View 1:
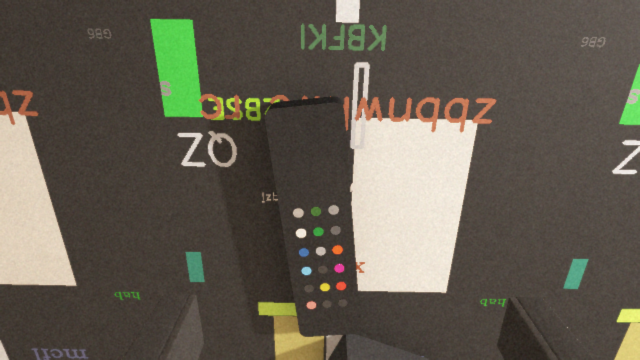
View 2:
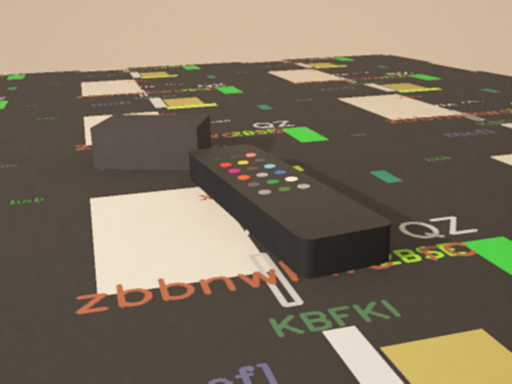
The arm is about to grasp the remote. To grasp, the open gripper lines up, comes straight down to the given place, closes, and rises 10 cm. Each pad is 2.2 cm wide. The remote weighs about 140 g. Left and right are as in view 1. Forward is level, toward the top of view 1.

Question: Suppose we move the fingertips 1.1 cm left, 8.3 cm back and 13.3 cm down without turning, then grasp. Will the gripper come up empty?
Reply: No

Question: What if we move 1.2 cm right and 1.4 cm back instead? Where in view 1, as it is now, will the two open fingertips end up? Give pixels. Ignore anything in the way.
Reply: [237, 348] and [526, 351]

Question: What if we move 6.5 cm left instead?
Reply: [17, 317] and [316, 320]
